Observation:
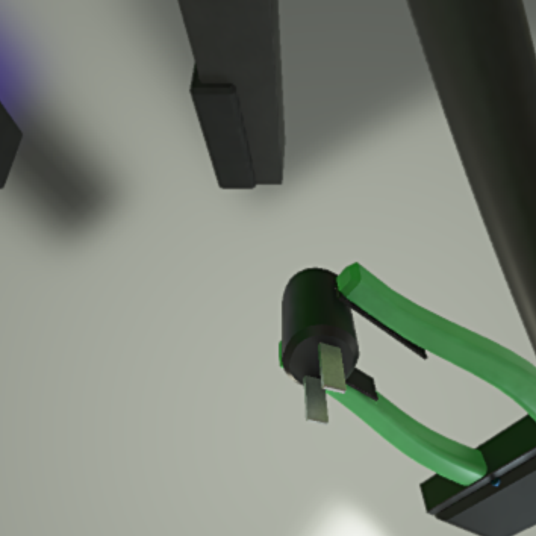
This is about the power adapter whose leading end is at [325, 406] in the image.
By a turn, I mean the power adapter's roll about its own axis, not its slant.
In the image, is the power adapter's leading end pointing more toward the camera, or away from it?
toward
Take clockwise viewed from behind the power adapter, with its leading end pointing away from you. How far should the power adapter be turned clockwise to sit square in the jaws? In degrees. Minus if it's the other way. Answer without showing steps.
-18
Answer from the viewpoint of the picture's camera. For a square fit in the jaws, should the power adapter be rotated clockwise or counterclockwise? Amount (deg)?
clockwise, 18 deg
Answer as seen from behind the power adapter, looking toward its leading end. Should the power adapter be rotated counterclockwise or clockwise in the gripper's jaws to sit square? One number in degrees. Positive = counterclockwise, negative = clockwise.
18
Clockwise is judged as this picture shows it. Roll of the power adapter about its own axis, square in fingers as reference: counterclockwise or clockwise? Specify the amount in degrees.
counterclockwise, 18 deg
